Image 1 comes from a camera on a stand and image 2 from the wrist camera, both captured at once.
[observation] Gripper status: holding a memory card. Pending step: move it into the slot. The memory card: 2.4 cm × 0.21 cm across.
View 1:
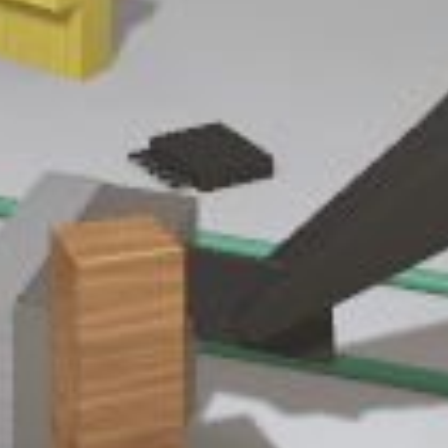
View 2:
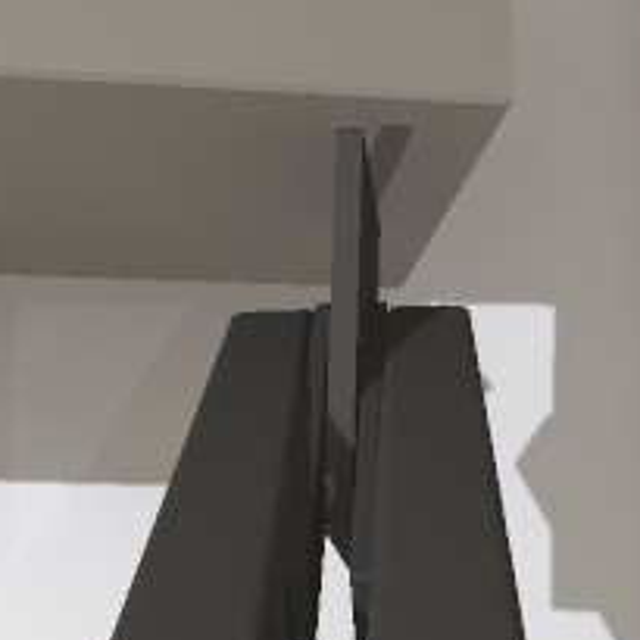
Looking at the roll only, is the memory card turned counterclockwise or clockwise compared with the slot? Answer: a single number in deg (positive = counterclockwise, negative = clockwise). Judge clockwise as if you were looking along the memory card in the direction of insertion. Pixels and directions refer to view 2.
12

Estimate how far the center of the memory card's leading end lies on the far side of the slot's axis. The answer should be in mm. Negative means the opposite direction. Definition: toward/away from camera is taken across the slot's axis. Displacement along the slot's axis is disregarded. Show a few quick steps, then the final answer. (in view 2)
View 2: leading end at [360, 179], slot at [375, 178]
View 1: leading end at [188, 291], slot at [189, 288]
Let g be the gap along the axis, d the offset away from view 2's camera, and s the offset to the right in view 2
s ≈ -1.3 mm
In view 2 it looks 0.1 mm out along the axis: 0.94 g + 0.34 d = 0.1
In view 1 it looks 0.5 mm across the axis (down is positive): 0.81 d - 0.59 s = 0.5
Solving: g = 0.2 mm, d = -0.3 mm
Final answer: -0.3

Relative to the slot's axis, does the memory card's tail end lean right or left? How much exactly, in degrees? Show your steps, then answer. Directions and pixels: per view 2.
Leading end at [360, 179]
30 mm back along its center line: [349, 528]
If it were straight, that would be at [364, 528]
The difference has a component of 14.8 px left
At about 12.28 px/mm, that's 14.8 / 12.28 = 1.2 mm
Its tail end leans asin(1.2 / 30) = 2° that way, so its leading end points right
Final answer: left, 2 deg
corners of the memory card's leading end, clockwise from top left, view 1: [187, 243], [192, 332], [189, 337], [184, 249]
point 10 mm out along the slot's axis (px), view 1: [234, 296]
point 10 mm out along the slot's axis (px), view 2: [376, 291]
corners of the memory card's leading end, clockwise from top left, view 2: [336, 127], [362, 127], [380, 224], [357, 224]
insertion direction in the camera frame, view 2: [-0.03, -0.98, 0.21]
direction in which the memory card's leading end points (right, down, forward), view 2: [0.01, -0.98, 0.20]
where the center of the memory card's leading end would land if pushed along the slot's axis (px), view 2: [360, 177]
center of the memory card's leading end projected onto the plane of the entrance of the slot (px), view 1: [187, 290]

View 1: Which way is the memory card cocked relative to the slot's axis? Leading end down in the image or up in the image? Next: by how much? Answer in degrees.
up, 1 deg
